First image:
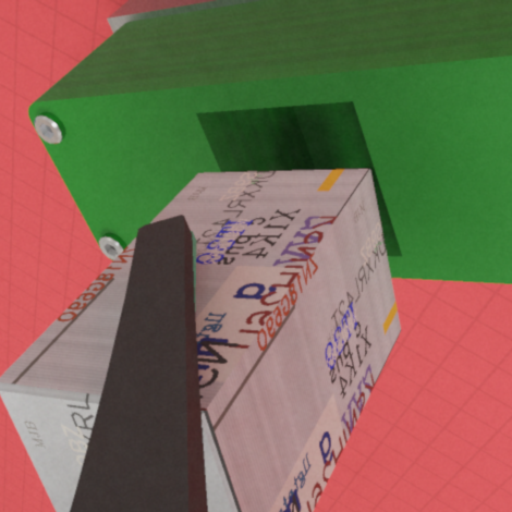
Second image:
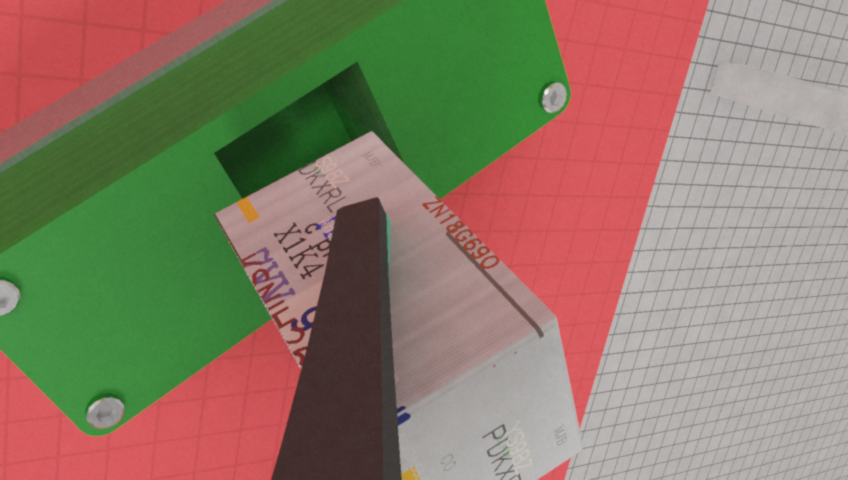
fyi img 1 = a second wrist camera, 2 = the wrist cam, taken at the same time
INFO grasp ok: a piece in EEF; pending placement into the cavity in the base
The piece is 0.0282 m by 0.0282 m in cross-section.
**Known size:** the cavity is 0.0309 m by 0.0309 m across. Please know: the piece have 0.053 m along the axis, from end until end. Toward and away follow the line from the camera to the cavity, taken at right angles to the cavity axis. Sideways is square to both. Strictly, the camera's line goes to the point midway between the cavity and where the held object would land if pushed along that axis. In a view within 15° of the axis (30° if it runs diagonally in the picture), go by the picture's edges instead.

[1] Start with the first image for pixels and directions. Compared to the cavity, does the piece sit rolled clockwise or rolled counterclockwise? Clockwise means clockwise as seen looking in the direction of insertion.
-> clockwise
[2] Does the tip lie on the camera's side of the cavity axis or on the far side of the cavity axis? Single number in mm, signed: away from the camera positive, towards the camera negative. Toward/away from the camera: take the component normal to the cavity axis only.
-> -6.3
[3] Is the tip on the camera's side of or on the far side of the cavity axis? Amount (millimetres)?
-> camera's side, 6.3 mm
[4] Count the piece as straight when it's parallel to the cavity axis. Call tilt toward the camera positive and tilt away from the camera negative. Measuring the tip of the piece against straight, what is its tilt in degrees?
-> -8.9°
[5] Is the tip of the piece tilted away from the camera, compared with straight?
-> Yes
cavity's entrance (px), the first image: [298, 184]
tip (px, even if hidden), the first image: [301, 249]
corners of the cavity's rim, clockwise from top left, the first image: [195, 113], [353, 101], [402, 256], [255, 251]
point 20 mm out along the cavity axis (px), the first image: [245, 257]
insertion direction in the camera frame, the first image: [0.47, -0.63, 0.61]
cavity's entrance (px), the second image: [323, 173]
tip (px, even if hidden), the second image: [321, 233]
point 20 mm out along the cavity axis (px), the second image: [372, 210]
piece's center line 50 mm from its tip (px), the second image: [471, 436]
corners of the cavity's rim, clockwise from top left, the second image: [213, 153], [357, 61], [417, 191], [292, 278]
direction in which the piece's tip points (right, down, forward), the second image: [-0.47, -0.52, 0.72]
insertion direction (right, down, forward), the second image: [-0.51, -0.38, 0.77]
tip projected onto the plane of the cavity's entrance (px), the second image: [283, 199]
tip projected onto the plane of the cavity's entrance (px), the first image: [345, 185]
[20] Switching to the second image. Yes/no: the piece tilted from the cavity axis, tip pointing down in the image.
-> no
